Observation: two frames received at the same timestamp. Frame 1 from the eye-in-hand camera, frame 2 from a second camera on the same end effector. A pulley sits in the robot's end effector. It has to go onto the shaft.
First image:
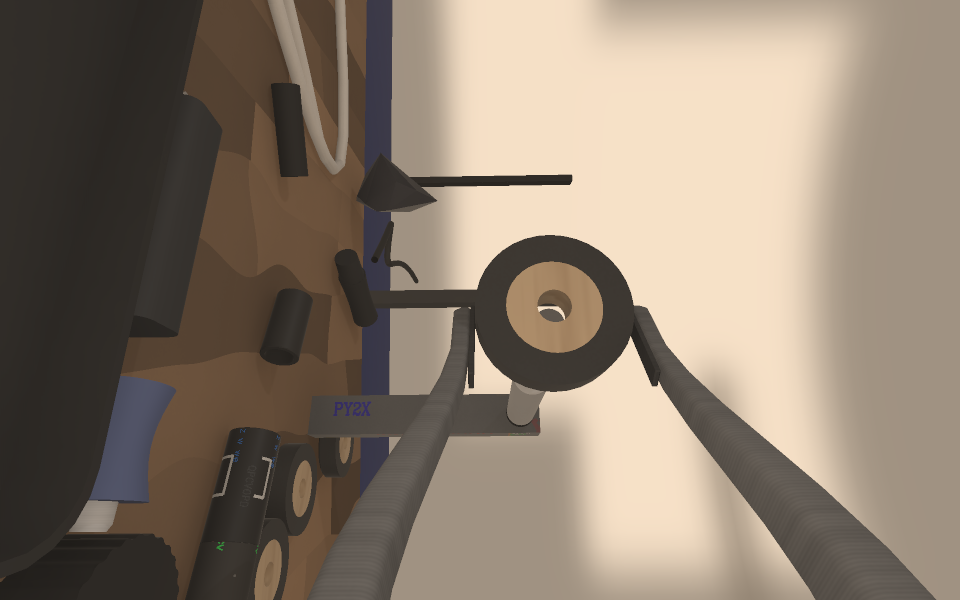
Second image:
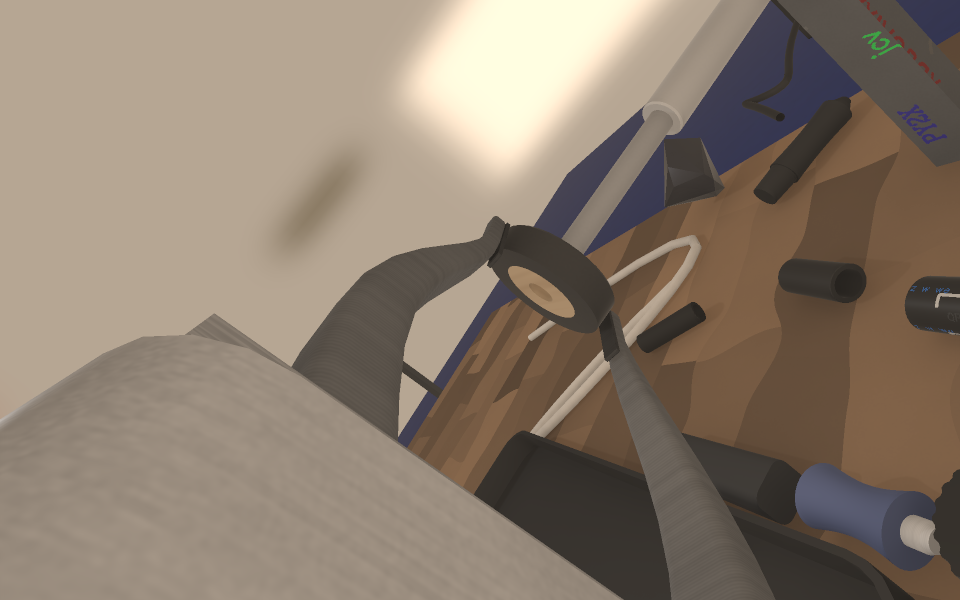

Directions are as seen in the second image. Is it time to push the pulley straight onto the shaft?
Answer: Yes. It's lined up and straight, so push it straight on.
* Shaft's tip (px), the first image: (549, 322)
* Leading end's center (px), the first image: (549, 318)
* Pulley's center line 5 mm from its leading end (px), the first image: (551, 312)
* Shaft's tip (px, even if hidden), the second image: (563, 259)
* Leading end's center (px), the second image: (558, 268)
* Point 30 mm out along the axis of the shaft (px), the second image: (509, 336)
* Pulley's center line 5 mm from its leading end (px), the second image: (549, 280)
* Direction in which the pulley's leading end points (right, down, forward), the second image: [0.60, -0.77, 0.23]
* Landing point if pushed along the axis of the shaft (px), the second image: (564, 260)
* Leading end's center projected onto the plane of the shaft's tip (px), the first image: (547, 322)
